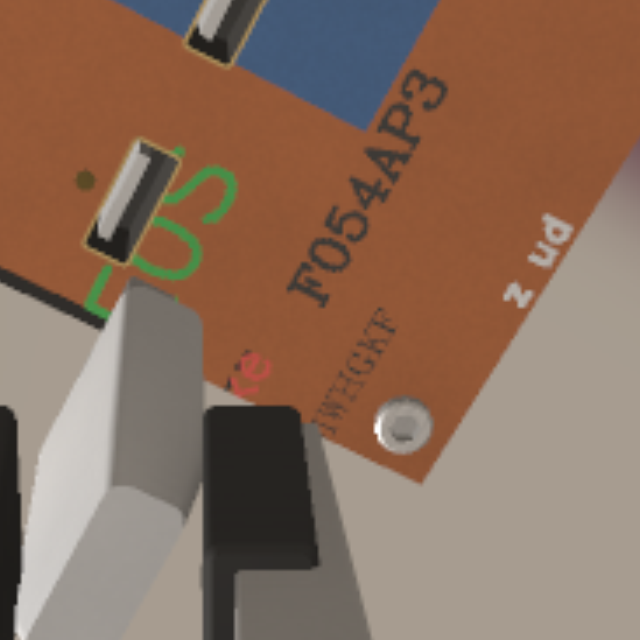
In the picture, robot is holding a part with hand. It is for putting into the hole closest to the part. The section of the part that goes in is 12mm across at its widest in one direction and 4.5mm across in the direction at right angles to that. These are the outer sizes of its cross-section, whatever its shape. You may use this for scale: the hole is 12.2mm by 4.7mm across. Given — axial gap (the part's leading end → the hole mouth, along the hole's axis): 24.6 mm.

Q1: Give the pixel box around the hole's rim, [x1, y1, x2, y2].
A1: [84, 139, 179, 264]

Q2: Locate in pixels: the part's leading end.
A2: (124,341)

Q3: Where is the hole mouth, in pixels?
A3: (131,202)

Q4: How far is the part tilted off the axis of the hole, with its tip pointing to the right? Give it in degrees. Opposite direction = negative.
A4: 0

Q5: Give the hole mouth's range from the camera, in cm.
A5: 18.9 cm

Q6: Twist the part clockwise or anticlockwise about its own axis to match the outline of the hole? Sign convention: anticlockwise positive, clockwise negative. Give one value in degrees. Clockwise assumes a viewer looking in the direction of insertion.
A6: 0

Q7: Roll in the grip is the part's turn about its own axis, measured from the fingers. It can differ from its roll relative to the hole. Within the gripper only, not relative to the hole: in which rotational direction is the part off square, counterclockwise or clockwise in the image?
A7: Clockwise

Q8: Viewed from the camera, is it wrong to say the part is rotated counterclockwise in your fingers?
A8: Yes

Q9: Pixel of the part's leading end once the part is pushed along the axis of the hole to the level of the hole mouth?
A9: (131,257)

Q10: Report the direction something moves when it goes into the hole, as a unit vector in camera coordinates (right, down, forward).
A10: [0.00, -0.45, 0.89]

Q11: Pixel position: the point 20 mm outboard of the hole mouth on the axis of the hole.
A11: (125,264)

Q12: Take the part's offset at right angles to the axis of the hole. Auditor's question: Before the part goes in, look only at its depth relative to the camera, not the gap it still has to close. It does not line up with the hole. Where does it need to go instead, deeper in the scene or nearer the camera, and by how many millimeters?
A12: Nearer the camera, 5.8 mm

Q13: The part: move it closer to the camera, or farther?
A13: Closer
